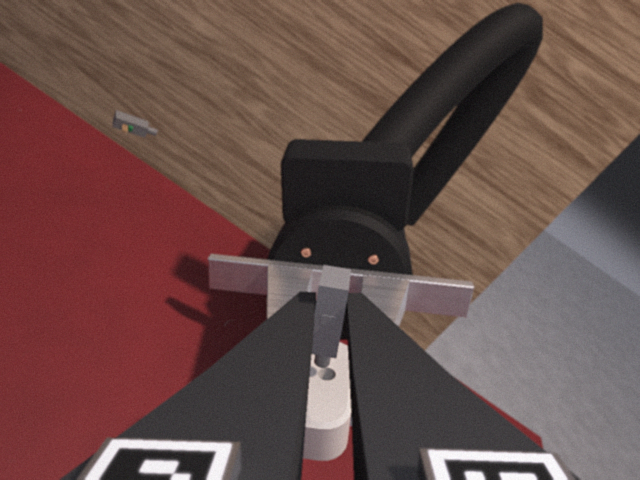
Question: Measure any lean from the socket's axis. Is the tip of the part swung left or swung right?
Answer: It's swung left.

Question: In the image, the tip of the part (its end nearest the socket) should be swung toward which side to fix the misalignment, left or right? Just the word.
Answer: right

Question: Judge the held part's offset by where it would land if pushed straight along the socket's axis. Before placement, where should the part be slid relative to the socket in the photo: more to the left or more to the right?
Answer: It should be slid more to the right.

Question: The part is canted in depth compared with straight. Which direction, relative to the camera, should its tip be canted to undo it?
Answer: Away from the camera
